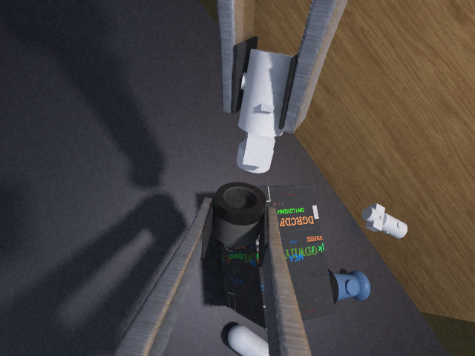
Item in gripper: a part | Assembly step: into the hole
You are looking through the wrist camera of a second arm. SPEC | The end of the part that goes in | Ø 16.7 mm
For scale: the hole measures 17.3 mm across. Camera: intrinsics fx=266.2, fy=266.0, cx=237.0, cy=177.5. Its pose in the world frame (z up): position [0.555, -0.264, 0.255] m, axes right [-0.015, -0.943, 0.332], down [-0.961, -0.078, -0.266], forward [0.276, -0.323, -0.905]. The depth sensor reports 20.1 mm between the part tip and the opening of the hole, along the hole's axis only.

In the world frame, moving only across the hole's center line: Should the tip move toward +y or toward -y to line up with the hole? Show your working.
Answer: Move to the right ≈ -3.4 mm, along [-0.17, -0.93, 0.32]
Move further from the camera ≈ -0.7 mm, along [0.76, -0.33, -0.56]
y: -3.4 × -0.93 + -0.7 × -0.33 = 3.4 mm
Answer: +y
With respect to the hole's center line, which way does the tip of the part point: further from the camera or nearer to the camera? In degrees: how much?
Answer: nearer, 7 degrees
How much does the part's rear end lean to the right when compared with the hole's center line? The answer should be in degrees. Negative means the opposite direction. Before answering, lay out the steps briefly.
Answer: Tip at (252, 165)
50 mm back along its center line: (275, 55)
If it were straight, that would be at (270, 56)
The difference has a component of 4.9 px to the right
At about 2.53 px/mm, that's 4.9 / 2.53 = 1.9 mm
Its rear end leans asin(1.9 / 50) = 2° that way, so its tip points to the left
Answer: 2
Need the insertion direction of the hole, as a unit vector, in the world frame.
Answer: [-0.63, -0.14, -0.76]
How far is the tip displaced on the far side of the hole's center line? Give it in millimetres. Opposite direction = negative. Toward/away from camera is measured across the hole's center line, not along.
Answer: 0.7
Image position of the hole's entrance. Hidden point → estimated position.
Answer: (240, 197)
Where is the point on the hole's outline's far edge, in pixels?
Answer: (242, 187)
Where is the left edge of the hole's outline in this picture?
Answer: (225, 194)
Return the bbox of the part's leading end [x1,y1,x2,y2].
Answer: [236, 158, 268, 173]
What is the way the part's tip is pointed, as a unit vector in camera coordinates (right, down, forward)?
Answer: [-0.16, 0.87, 0.46]
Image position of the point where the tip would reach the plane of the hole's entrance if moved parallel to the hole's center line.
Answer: (247, 197)
